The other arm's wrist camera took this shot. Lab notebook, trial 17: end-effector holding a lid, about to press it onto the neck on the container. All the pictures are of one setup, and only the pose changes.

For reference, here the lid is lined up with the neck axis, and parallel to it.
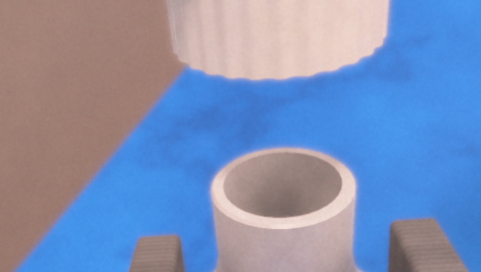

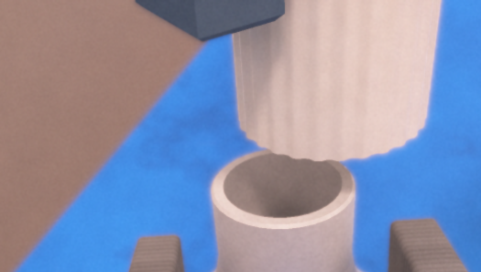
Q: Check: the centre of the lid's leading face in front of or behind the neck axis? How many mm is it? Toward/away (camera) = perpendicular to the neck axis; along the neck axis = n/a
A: 6 mm behind

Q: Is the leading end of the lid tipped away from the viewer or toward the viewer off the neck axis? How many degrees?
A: 0°

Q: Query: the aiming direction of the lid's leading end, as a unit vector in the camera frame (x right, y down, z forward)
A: [0.11, 0.80, 0.59]

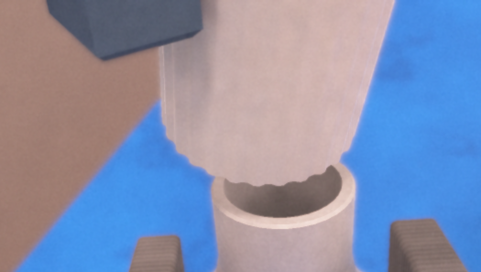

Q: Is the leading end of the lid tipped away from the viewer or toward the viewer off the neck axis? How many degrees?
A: 15° away

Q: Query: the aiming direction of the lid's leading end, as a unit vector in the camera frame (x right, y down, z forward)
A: [-0.02, 0.61, 0.79]

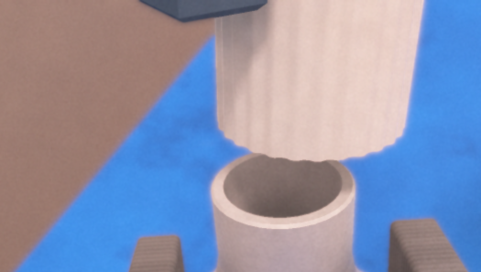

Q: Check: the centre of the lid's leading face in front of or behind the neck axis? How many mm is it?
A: 4 mm behind

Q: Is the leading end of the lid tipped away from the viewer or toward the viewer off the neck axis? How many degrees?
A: 4° toward

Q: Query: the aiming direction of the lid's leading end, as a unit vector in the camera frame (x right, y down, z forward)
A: [0.04, 0.84, 0.54]

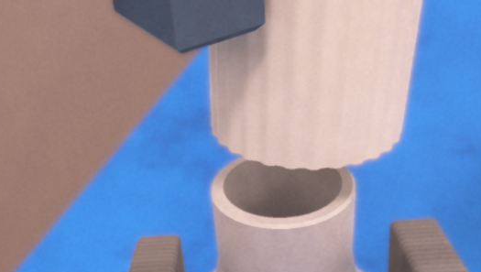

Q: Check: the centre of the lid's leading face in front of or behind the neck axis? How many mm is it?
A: 3 mm behind

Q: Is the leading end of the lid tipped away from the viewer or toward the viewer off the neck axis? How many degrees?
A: 3° toward

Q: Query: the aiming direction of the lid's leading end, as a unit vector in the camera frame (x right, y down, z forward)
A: [0.04, 0.83, 0.56]

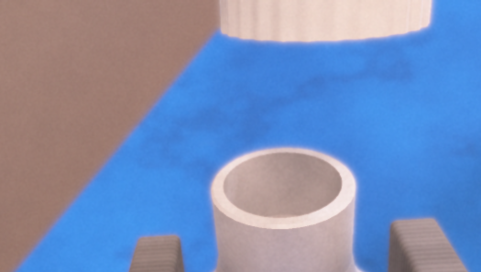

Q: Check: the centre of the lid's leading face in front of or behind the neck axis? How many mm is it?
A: 4 mm behind

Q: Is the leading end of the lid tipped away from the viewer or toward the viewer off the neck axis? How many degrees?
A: 12° toward

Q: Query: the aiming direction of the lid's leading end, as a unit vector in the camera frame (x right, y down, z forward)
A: [0.06, 0.91, 0.42]

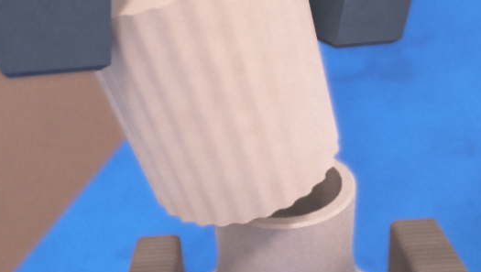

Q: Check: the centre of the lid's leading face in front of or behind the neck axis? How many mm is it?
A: 3 mm in front

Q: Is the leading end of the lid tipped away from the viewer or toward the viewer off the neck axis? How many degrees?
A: 5° away

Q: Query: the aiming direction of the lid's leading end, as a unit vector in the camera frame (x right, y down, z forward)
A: [0.32, 0.71, 0.63]

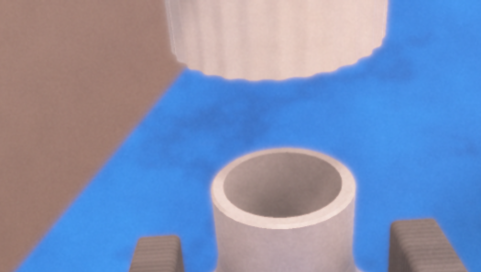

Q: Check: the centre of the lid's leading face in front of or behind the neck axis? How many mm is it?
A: 0 mm

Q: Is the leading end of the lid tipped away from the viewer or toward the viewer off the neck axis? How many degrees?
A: 0°

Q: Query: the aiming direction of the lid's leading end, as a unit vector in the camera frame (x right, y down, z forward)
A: [0.11, 0.80, 0.60]
